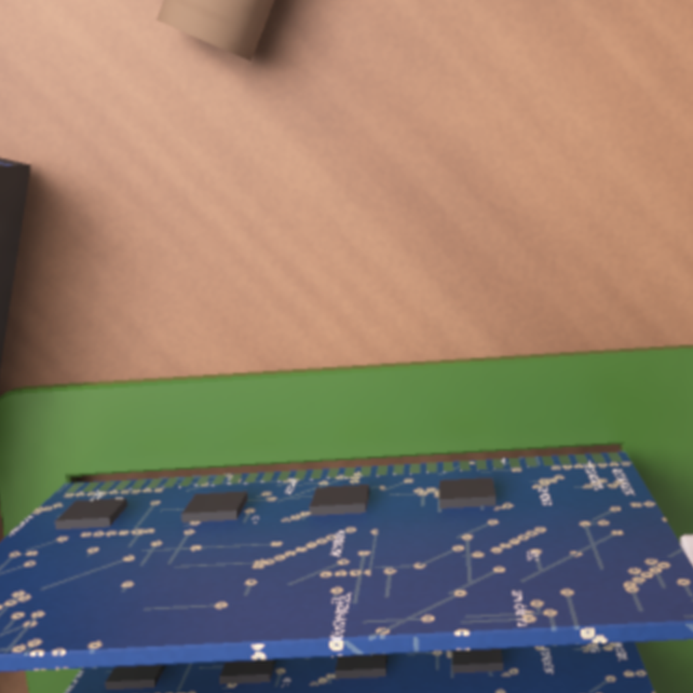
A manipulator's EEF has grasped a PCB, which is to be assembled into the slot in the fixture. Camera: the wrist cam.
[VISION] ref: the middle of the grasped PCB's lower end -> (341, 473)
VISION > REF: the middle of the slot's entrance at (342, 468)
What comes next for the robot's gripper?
It's lined up and straight, so guide it straight in.

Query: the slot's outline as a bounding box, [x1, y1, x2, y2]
[76, 445, 615, 491]

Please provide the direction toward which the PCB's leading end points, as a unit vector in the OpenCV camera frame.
[0.04, -0.19, 0.98]

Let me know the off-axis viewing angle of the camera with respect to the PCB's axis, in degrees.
19

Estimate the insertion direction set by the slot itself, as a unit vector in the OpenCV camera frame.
[0.04, -0.20, 0.98]

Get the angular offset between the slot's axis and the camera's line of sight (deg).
19

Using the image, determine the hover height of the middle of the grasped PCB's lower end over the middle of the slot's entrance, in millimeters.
1.9

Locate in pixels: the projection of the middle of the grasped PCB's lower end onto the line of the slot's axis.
(341, 473)

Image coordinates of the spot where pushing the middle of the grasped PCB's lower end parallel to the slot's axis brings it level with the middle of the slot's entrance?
(343, 468)

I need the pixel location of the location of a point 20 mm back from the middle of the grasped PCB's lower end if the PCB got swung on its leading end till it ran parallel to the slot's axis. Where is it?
(324, 534)
